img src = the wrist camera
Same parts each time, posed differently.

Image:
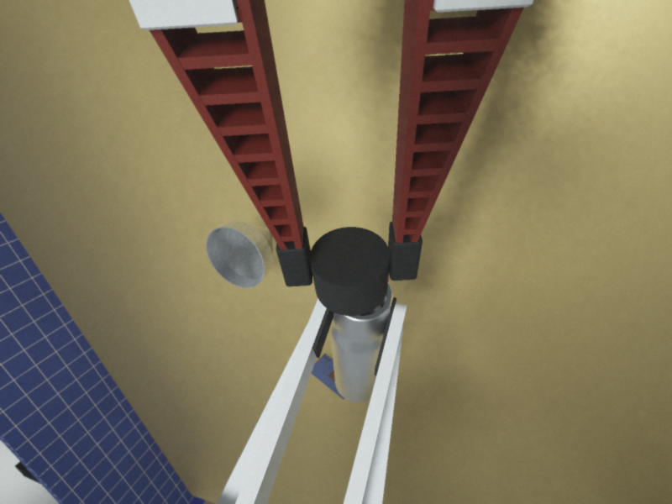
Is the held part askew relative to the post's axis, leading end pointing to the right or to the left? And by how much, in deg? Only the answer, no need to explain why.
Right, 3 degrees
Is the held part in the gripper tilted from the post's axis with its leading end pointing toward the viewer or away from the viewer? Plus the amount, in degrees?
Toward, 5 degrees
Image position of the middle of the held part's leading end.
(351, 285)
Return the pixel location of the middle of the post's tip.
(362, 293)
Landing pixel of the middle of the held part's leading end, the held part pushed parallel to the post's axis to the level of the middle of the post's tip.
(351, 292)

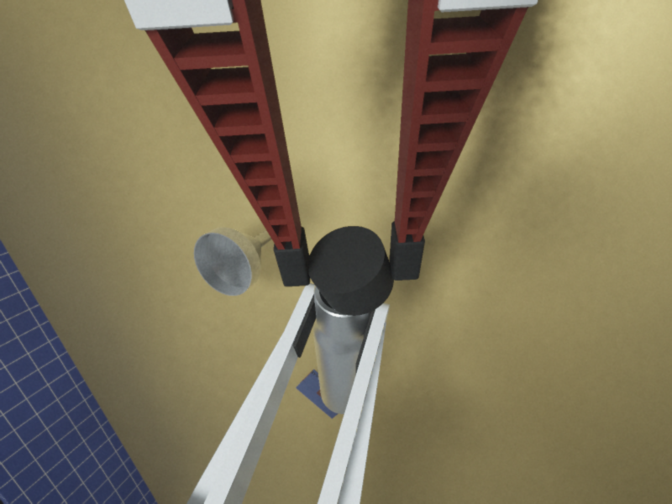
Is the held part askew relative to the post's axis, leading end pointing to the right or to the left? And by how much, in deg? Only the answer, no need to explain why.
Right, 17 degrees
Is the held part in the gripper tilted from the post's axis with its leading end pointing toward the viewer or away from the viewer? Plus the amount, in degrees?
Away, 7 degrees
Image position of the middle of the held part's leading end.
(358, 282)
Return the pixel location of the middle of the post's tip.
(344, 289)
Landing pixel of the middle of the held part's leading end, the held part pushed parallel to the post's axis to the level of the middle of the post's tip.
(357, 290)

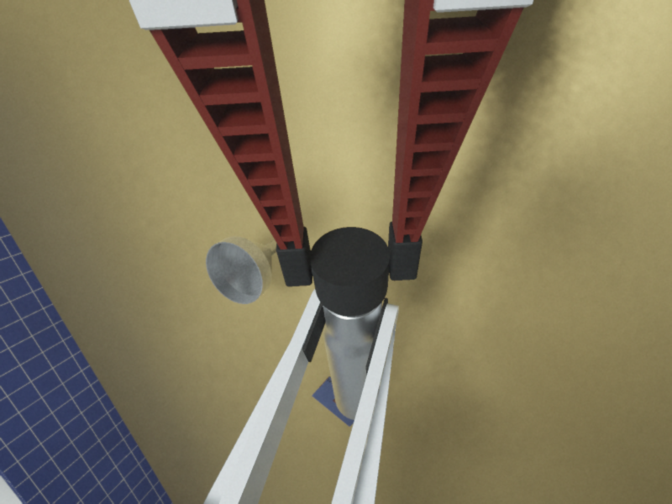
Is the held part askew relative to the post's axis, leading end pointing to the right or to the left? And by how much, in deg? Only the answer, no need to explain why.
0 degrees
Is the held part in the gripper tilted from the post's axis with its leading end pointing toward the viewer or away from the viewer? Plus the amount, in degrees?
0 degrees
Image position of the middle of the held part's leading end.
(351, 285)
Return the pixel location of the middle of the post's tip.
(351, 292)
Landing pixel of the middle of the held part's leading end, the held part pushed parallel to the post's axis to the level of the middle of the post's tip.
(351, 292)

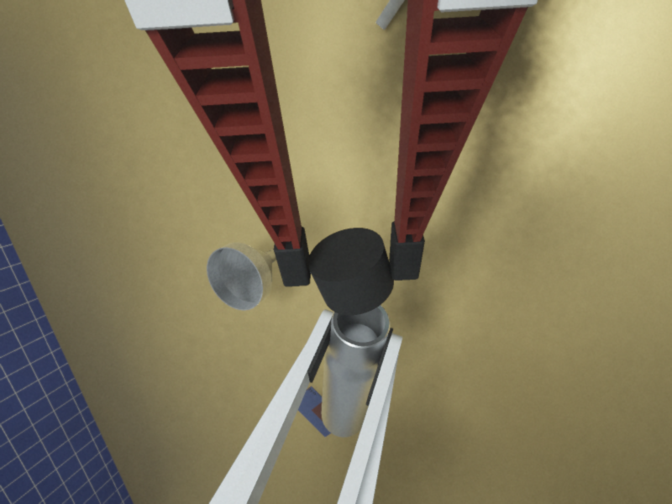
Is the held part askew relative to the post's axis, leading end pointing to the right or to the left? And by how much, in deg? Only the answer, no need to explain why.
Right, 21 degrees
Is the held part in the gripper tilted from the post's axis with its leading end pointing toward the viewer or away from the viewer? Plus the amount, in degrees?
Toward, 4 degrees
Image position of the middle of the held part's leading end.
(358, 286)
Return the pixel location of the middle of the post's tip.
(361, 320)
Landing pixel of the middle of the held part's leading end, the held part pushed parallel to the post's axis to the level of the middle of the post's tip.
(354, 311)

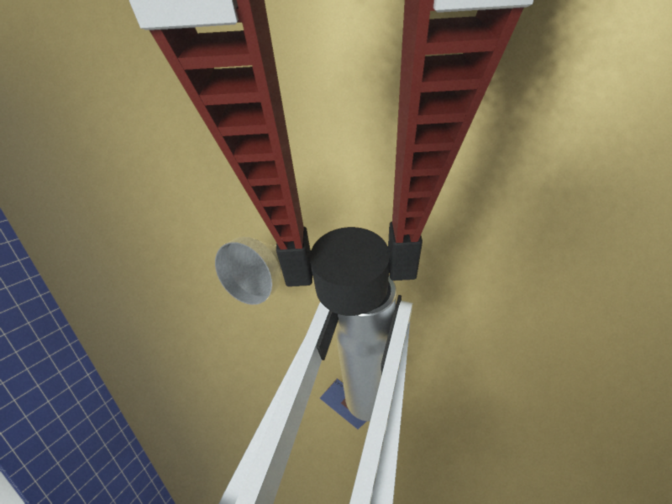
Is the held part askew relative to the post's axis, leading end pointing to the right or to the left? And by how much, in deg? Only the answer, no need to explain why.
0 degrees
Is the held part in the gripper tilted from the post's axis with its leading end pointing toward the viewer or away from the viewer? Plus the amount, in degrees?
0 degrees
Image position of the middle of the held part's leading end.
(351, 285)
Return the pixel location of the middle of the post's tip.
(365, 289)
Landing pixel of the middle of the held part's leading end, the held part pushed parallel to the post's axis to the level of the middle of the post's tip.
(352, 290)

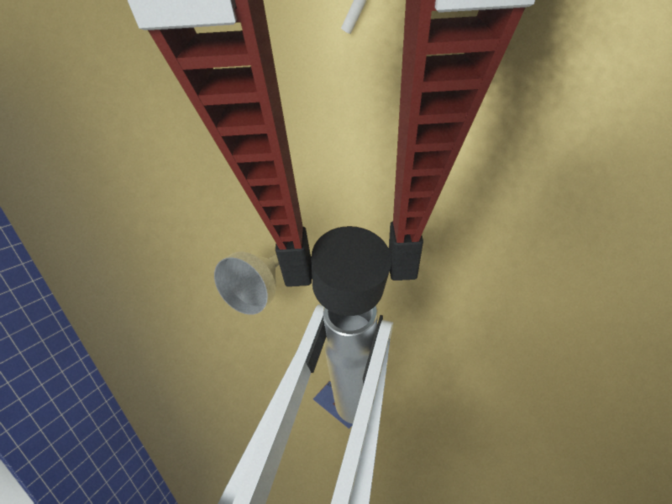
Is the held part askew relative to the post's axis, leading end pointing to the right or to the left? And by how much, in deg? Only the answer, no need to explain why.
Left, 6 degrees
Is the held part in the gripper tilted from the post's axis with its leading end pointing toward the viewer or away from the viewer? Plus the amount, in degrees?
Away, 7 degrees
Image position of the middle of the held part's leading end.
(348, 283)
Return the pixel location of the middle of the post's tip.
(350, 310)
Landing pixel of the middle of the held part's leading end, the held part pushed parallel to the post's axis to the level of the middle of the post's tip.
(350, 315)

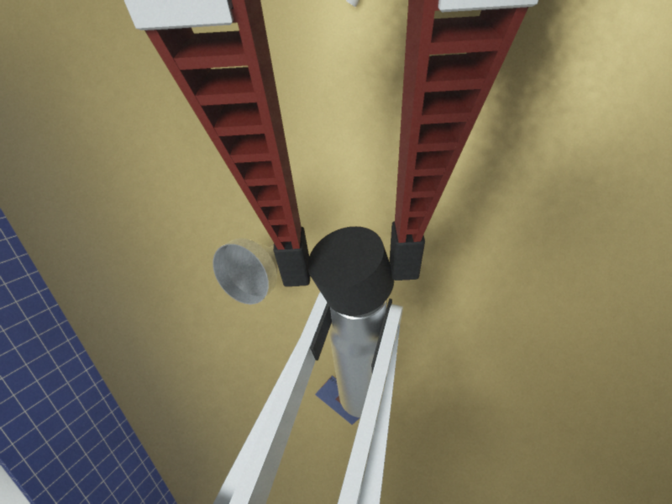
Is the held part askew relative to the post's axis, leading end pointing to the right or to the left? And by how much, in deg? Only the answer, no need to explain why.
Right, 15 degrees
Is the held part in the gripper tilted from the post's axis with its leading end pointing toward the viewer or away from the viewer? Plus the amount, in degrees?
Away, 1 degree
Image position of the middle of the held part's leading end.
(358, 284)
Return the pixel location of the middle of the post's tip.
(357, 293)
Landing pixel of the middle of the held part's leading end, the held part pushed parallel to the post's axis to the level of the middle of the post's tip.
(359, 299)

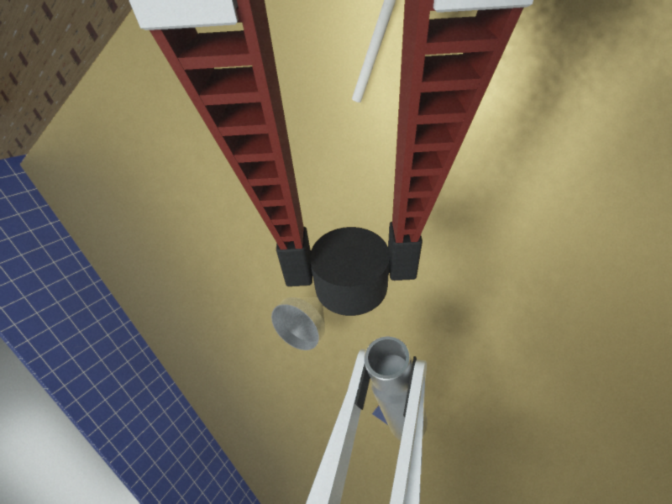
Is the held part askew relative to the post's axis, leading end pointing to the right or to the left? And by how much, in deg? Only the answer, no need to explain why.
Left, 10 degrees
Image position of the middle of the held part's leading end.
(351, 285)
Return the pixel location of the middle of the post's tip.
(386, 356)
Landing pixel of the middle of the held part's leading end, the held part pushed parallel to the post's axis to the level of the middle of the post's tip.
(378, 359)
